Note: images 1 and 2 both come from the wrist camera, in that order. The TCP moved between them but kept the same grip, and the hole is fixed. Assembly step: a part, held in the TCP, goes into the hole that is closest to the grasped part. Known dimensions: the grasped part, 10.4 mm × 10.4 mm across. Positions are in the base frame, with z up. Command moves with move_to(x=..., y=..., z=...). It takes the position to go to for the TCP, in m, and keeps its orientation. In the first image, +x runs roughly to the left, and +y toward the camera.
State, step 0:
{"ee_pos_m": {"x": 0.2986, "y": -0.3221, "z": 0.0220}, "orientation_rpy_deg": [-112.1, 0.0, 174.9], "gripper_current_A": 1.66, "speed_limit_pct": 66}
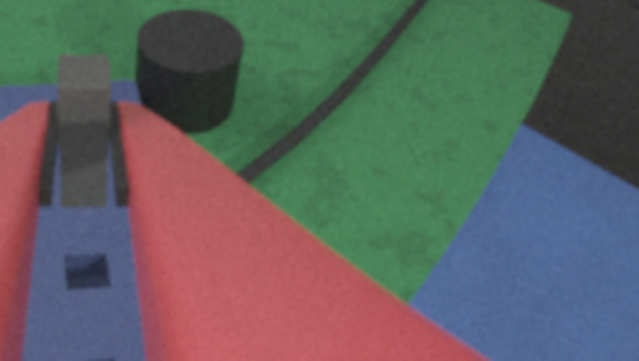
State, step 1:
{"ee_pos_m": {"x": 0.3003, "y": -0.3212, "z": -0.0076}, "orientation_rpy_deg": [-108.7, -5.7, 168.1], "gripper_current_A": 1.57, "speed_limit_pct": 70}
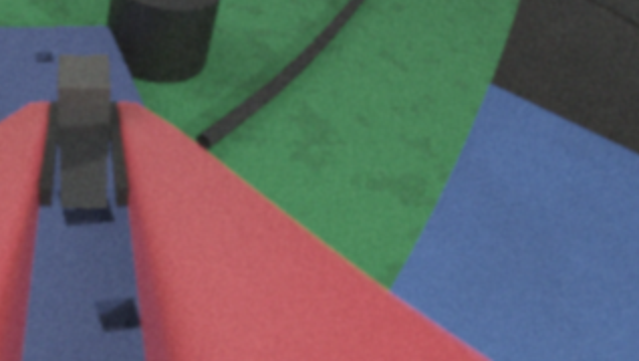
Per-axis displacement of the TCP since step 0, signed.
{"x": 0.0017, "y": 0.0009, "z": -0.0296}
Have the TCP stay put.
move_to(x=0.3003, y=-0.3212, z=-0.0076)
